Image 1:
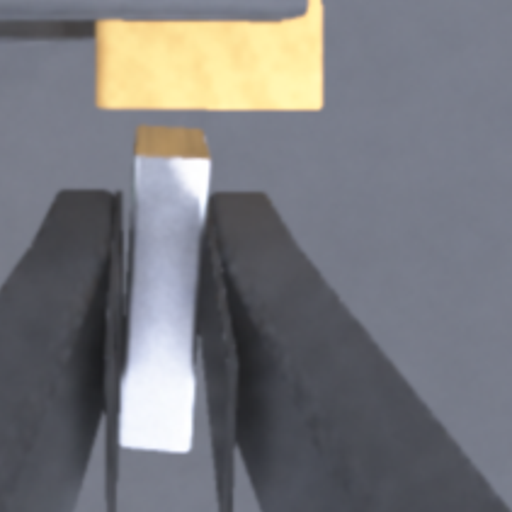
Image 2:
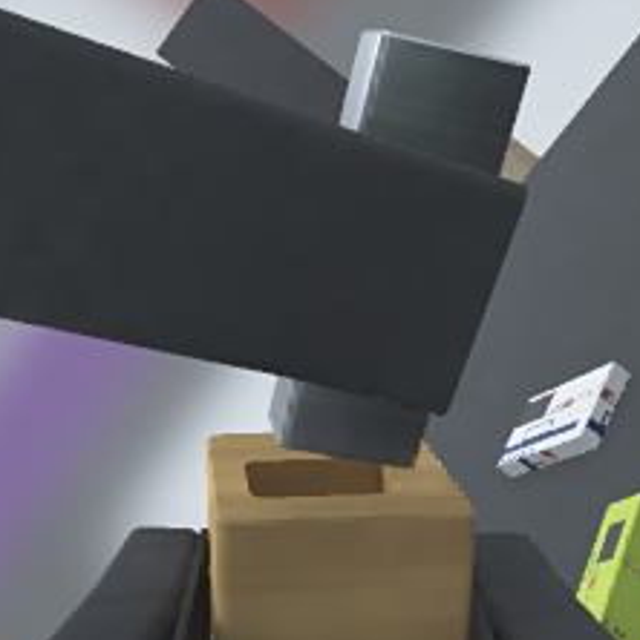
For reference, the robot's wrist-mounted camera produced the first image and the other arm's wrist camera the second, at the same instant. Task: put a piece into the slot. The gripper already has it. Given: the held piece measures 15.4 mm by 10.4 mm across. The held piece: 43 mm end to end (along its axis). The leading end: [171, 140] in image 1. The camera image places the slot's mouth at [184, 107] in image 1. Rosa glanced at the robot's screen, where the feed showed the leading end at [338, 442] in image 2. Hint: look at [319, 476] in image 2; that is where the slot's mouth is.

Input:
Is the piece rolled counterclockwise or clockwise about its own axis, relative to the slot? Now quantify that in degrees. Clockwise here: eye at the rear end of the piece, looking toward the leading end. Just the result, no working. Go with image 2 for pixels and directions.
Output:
2° counterclockwise
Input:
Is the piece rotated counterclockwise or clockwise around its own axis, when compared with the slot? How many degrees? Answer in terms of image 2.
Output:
2° counterclockwise
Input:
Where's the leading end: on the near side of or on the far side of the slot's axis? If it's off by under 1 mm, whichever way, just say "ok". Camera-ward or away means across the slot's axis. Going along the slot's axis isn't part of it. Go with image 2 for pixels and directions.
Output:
near side
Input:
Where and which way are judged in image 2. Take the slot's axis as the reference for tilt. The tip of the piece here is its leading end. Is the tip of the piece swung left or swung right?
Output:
It's swung left.
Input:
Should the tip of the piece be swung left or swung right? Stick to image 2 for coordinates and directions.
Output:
It should be swung right.
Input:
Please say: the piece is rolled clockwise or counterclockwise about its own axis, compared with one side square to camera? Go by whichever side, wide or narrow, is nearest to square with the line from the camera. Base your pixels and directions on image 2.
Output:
counterclockwise
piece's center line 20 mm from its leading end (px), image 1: [162, 272]
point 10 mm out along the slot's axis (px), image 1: [184, 179]
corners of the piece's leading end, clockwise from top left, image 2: [265, 413], [393, 436], [416, 472], [277, 448]
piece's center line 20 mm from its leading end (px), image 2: [384, 270]
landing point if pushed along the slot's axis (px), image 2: [338, 481]
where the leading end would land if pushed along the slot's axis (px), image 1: [171, 107]
